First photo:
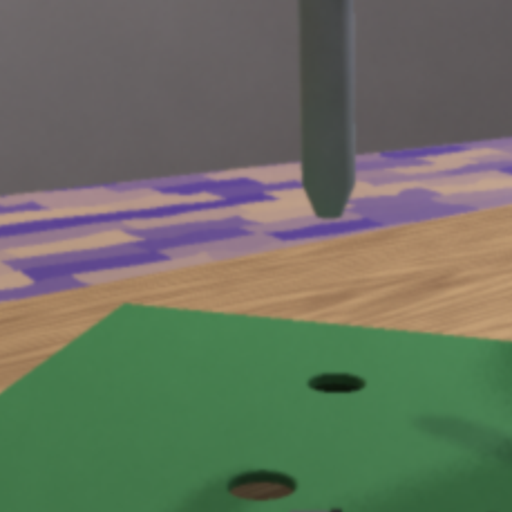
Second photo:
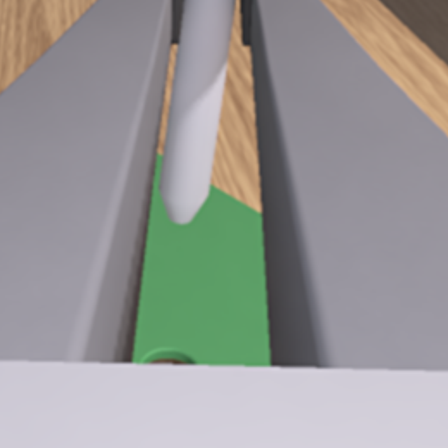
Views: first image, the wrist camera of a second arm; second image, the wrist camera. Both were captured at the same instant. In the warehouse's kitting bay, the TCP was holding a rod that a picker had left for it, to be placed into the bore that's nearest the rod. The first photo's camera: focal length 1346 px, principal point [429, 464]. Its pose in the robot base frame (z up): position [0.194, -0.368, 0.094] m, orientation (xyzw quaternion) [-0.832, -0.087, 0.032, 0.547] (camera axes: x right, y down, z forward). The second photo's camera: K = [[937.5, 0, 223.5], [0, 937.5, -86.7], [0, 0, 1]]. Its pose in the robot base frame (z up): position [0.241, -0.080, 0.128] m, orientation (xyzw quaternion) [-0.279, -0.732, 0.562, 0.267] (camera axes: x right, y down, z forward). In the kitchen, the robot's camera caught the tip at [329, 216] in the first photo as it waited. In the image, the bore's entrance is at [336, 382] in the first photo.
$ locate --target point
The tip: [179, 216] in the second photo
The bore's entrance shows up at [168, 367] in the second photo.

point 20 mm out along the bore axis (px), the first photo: [338, 258]
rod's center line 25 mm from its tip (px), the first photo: [326, 39]
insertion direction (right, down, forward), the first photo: [-0.04, 0.92, 0.40]
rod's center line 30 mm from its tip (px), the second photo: [204, 40]
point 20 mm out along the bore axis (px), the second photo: [177, 259]
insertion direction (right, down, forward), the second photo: [-0.08, 0.97, 0.23]
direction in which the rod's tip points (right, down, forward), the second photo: [-0.13, 0.97, 0.22]
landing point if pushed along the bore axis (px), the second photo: [169, 360]
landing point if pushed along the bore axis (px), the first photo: [327, 384]

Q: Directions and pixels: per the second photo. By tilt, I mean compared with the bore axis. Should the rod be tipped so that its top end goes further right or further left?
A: left

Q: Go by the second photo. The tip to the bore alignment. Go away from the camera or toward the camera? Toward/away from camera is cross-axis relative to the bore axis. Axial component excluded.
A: toward

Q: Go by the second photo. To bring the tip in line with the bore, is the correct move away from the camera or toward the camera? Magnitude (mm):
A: toward, 2 mm
